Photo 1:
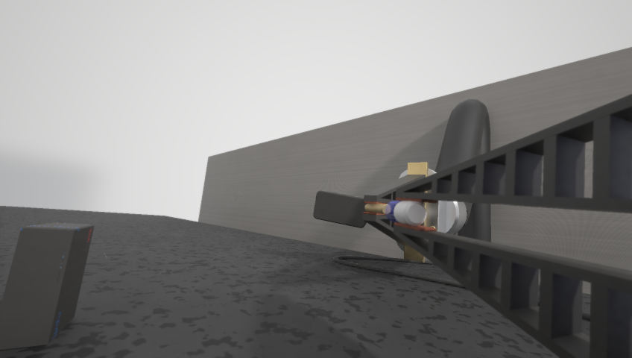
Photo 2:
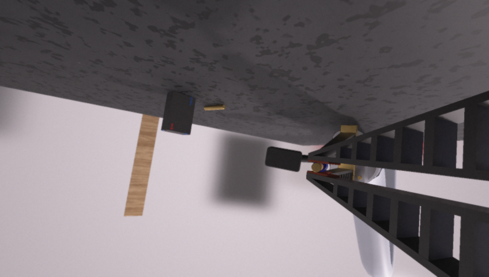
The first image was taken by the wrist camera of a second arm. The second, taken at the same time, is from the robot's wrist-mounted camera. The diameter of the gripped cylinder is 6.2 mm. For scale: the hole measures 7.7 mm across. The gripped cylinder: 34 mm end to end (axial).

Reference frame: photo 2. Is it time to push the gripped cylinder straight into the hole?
Yes. It's lined up and straight, so guide it straight in.
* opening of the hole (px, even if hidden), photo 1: (395, 211)
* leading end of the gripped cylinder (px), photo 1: (386, 209)
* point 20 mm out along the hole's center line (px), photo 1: (381, 209)
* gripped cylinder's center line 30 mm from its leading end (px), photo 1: (370, 207)
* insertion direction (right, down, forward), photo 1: [0.14, -0.08, -0.99]
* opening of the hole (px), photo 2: (320, 165)
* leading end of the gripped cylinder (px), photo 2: (319, 166)
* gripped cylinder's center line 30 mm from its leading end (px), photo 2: (316, 167)
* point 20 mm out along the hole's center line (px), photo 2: (319, 165)
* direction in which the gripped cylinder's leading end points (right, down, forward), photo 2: [0.39, 0.10, 0.92]
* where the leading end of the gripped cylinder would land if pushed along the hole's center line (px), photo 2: (319, 165)
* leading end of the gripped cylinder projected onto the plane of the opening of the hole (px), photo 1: (394, 210)
